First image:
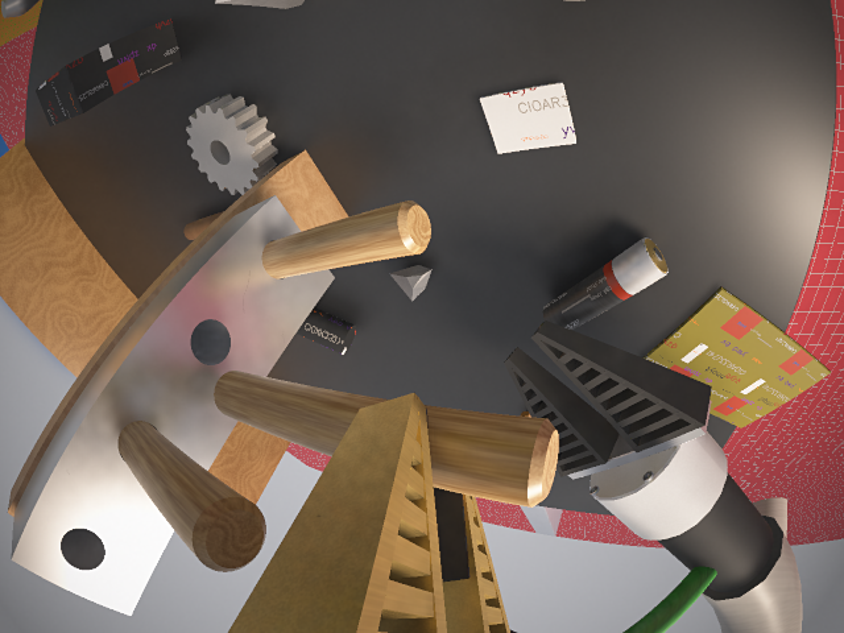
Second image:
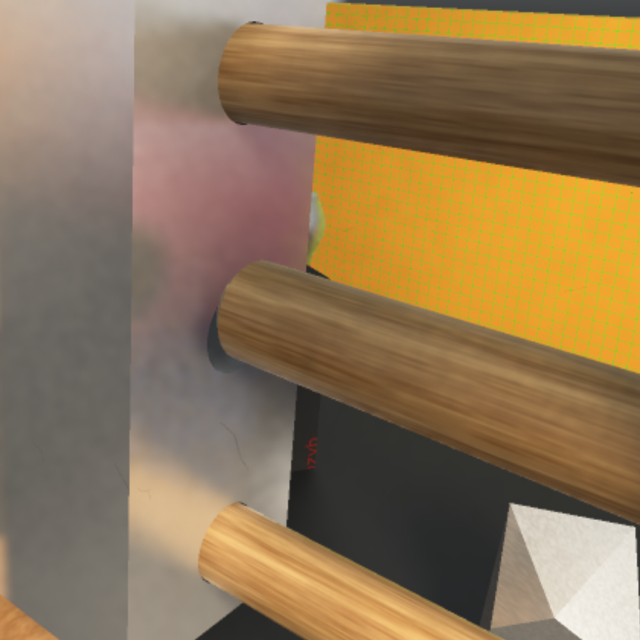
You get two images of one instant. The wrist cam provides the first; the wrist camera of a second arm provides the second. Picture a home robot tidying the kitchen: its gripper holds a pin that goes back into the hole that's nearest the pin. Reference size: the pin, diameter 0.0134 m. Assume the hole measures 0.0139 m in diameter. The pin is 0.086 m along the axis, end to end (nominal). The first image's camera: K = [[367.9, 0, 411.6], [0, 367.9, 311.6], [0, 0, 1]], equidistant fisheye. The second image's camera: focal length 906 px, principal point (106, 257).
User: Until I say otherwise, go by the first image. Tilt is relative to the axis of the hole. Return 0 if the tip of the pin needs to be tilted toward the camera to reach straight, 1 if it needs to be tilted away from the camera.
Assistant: 1

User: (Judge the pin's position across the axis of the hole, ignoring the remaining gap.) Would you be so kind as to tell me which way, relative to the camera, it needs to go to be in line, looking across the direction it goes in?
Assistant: Toward the camera

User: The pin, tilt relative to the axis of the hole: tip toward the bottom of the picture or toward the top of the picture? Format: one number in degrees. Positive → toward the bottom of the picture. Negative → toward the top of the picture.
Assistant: -1.2

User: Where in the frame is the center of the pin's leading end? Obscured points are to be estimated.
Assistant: (231, 393)

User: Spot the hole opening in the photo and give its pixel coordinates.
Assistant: (211, 342)

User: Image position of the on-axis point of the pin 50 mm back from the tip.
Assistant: (360, 430)

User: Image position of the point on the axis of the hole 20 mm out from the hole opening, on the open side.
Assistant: (241, 344)

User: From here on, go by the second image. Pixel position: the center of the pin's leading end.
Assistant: (242, 306)

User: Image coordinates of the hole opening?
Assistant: (236, 329)

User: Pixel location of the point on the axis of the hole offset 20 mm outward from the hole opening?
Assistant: (354, 371)

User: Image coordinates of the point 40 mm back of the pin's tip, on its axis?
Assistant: (550, 416)

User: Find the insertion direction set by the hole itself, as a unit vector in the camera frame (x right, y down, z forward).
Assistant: [-0.70, -0.23, 0.68]

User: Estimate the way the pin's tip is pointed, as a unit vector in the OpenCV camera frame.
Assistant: [-0.67, -0.24, 0.70]

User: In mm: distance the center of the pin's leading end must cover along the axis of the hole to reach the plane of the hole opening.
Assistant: 9.0 mm

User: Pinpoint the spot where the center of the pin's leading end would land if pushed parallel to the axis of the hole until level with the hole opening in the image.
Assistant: (190, 289)

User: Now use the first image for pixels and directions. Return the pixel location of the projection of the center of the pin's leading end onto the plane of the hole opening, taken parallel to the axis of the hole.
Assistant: (219, 389)

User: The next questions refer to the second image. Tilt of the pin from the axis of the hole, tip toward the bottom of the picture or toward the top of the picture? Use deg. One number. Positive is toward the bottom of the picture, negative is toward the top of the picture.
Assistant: -1.0

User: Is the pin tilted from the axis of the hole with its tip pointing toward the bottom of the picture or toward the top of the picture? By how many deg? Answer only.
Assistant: up, 1.0°
